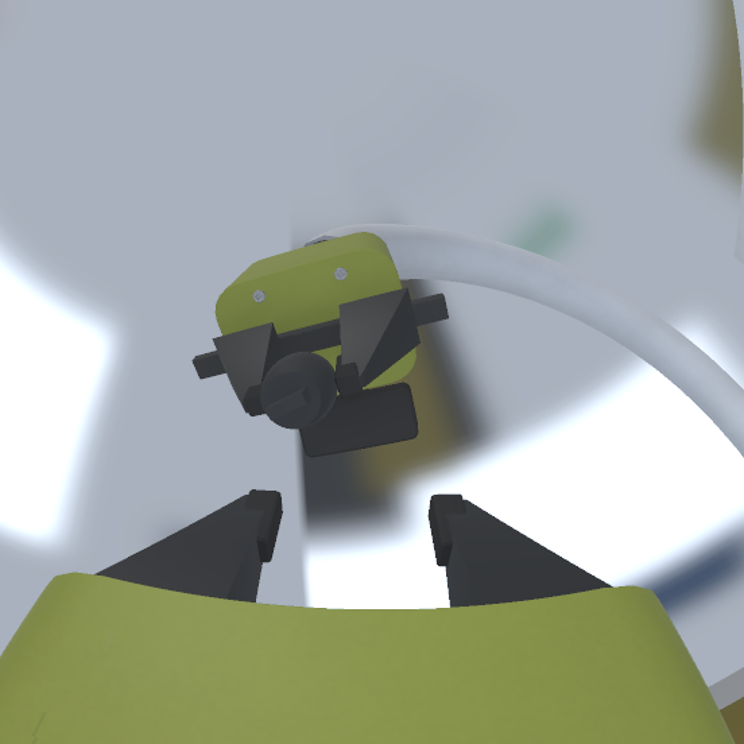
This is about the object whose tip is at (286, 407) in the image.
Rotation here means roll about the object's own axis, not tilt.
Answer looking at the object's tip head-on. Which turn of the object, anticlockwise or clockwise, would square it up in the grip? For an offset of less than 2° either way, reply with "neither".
clockwise
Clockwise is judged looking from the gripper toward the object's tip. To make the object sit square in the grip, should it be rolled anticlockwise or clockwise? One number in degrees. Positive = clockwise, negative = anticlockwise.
-12
